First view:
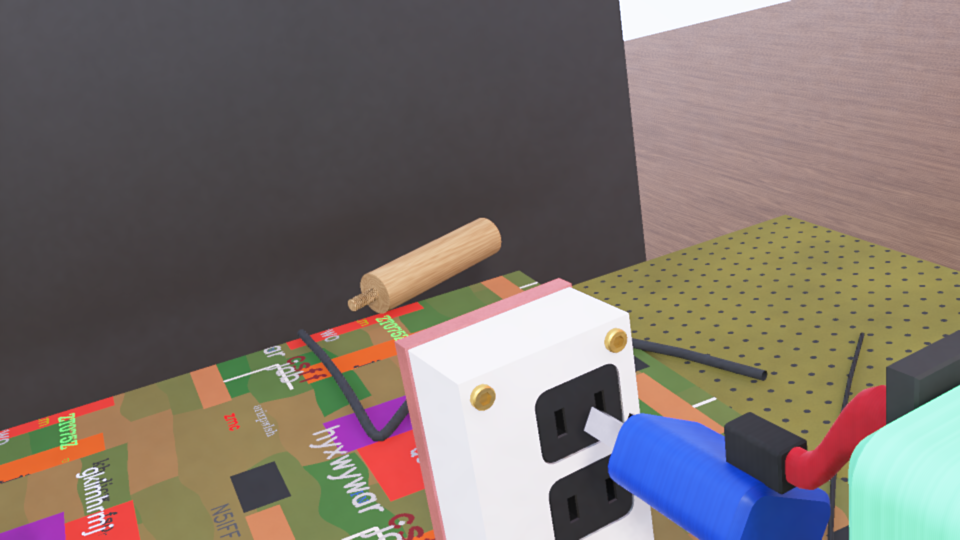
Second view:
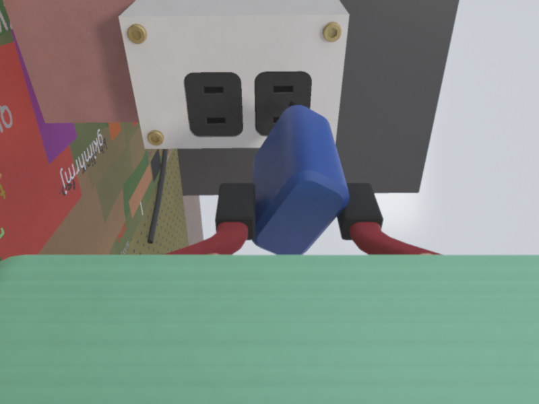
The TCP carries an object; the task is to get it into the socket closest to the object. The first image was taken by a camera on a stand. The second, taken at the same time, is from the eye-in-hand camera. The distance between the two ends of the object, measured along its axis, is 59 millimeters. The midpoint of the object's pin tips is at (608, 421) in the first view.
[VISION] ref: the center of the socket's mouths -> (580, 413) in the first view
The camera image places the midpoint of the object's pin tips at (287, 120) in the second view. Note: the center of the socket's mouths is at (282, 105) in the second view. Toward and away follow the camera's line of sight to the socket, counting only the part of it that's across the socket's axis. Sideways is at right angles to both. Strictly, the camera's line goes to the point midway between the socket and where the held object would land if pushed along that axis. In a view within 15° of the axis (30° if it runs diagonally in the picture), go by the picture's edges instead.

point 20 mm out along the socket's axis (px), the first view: (629, 443)
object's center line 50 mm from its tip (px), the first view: (753, 509)
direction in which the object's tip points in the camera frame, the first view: [-0.51, -0.25, 0.83]
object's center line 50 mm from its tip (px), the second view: (296, 201)
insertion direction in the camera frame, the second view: [-0.01, -0.60, 0.80]
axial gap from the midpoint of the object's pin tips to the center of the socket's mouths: 10.2 mm
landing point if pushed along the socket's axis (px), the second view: (286, 108)
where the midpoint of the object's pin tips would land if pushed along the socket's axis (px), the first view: (584, 406)
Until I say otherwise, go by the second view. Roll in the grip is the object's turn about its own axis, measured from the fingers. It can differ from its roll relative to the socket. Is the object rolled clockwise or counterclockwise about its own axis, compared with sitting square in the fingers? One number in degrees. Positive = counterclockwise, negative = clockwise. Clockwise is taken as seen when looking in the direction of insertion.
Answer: -29.8
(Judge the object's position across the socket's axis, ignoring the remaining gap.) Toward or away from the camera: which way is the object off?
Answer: Away from the camera
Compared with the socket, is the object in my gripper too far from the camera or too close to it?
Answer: It's too far from the camera.
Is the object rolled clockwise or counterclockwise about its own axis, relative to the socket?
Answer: clockwise
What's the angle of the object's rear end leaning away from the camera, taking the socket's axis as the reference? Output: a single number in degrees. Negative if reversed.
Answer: -0.1
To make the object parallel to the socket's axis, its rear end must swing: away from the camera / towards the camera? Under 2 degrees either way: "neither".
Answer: neither
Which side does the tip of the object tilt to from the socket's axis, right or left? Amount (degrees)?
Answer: right, 0.6 degrees
